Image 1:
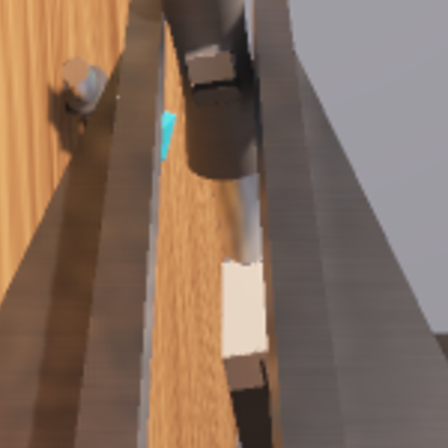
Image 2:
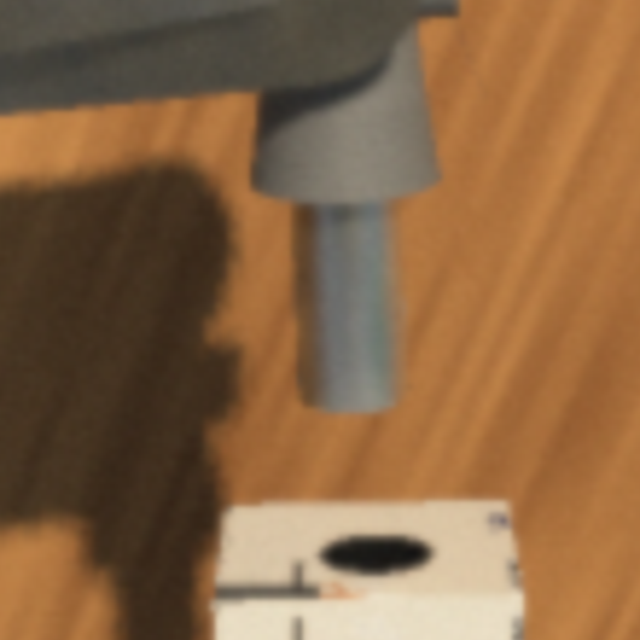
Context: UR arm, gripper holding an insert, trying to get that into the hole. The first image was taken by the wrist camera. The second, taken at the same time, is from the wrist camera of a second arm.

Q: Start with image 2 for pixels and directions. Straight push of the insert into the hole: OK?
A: No. Shift the insert 1.2 mm to the right and 4.2 mm toward the viewer. Then slide it straight in.
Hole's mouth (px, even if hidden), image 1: (292, 294)
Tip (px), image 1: (249, 246)
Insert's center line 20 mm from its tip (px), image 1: (223, 110)
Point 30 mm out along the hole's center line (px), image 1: (252, 90)
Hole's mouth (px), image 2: (376, 554)
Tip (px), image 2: (353, 397)
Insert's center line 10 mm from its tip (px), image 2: (347, 242)
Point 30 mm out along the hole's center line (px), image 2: (367, 75)
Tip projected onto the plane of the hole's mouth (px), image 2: (356, 530)
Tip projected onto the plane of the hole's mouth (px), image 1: (261, 305)
